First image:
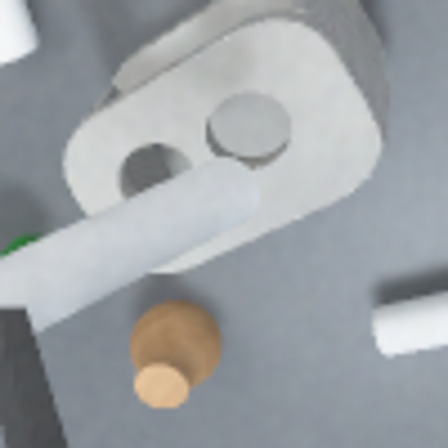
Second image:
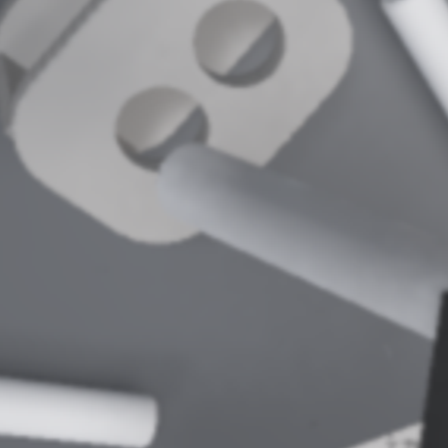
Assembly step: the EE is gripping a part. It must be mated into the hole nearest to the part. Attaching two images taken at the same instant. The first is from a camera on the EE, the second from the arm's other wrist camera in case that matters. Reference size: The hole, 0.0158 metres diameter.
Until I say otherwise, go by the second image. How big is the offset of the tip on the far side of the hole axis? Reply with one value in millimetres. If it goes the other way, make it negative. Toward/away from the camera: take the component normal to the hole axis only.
-1.5
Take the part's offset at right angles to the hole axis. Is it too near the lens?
Yes
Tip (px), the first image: (230, 189)
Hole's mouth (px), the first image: (248, 131)
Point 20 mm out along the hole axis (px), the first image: (234, 170)
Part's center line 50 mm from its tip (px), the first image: (42, 283)
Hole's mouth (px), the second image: (162, 130)
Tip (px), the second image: (187, 180)
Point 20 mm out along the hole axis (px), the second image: (184, 175)
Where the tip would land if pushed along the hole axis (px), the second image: (160, 122)
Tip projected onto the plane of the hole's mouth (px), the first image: (247, 139)
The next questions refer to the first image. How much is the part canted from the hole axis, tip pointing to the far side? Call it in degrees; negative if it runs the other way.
-3
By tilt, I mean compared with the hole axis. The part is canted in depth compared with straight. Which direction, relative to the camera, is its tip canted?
Toward the camera
